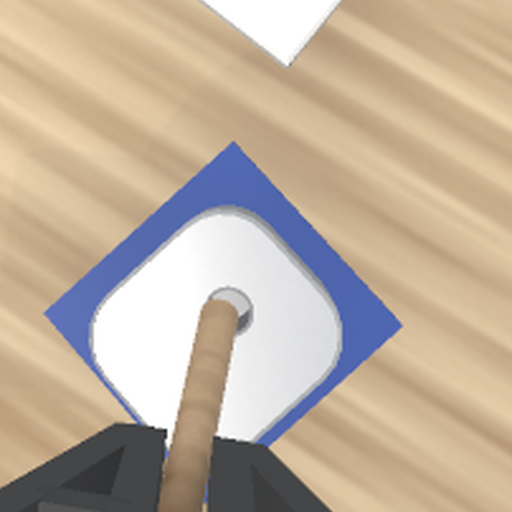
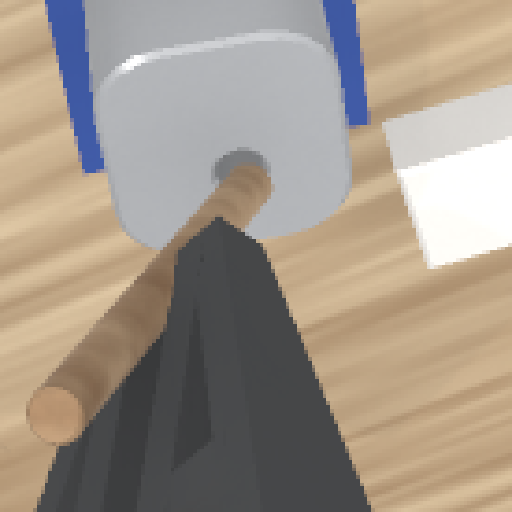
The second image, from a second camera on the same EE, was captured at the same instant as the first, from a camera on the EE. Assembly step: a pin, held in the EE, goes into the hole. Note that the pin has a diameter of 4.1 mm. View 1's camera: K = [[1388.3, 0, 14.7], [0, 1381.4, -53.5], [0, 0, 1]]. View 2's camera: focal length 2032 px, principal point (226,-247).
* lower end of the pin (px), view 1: (220,312)
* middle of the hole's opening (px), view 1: (228,312)
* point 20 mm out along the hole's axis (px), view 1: (223,333)
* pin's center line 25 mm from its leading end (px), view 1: (184,481)
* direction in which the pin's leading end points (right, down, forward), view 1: [0.26, -0.40, 0.88]
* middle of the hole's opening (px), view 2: (240,172)
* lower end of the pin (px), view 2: (250,184)
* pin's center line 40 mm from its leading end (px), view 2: (102,360)
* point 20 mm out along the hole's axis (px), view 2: (269,337)
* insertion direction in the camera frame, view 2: [-0.12, -0.51, 0.85]
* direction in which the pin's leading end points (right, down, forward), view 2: [0.28, -0.11, 0.95]
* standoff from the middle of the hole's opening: 2 mm
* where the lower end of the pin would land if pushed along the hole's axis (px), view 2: (247,166)
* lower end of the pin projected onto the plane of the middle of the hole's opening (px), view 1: (220,310)
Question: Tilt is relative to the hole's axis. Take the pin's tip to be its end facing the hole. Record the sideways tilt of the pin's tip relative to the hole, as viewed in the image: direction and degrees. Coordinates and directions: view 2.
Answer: Right, 19°
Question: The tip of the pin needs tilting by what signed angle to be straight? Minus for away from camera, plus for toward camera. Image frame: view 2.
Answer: +28°
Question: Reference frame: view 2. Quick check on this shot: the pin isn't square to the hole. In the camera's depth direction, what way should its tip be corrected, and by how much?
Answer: Toward the camera, 28°
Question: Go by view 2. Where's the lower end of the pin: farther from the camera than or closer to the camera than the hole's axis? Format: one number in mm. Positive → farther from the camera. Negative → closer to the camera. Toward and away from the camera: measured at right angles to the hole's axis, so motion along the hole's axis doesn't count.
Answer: -1
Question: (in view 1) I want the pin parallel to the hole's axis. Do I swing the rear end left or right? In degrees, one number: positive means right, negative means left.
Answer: 7
